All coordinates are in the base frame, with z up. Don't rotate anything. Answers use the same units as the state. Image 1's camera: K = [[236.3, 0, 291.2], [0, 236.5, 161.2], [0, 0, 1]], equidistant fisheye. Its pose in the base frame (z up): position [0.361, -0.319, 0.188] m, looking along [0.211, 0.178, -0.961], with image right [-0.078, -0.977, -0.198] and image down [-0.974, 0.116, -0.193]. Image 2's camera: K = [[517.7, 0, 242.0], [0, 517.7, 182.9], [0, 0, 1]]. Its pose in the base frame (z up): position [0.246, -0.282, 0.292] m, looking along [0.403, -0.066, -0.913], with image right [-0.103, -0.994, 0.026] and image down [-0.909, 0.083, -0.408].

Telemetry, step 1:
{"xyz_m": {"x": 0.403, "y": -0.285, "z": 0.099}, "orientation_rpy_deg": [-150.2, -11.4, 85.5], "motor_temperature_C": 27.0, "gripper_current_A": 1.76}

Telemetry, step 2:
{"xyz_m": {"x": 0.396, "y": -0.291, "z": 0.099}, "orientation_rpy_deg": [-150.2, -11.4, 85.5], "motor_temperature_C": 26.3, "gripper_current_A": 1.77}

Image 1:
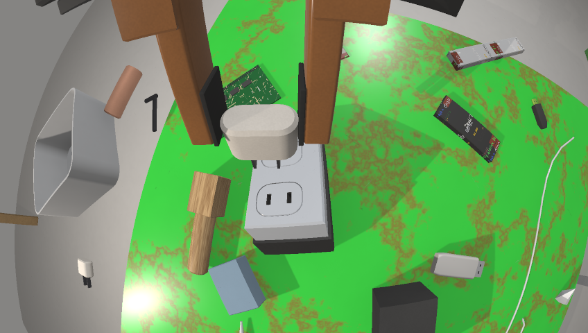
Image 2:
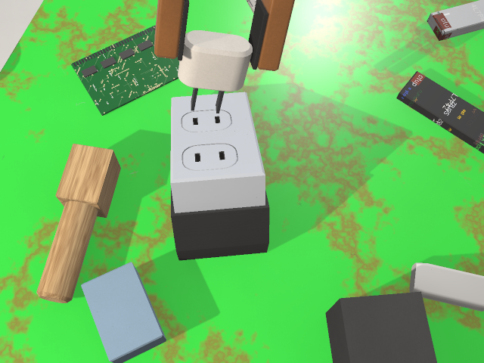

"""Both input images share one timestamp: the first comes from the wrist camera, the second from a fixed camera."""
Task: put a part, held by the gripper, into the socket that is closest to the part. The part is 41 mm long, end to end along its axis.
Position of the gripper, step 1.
{"x": 0.403, "y": -0.285, "z": 0.099}

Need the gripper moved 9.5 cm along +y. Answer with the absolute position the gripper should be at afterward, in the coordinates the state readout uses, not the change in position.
{"x": 0.396, "y": -0.196, "z": 0.099}

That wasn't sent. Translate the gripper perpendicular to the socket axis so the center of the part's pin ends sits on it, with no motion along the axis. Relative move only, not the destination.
{"x": -0.007, "y": -0.001, "z": 0.004}
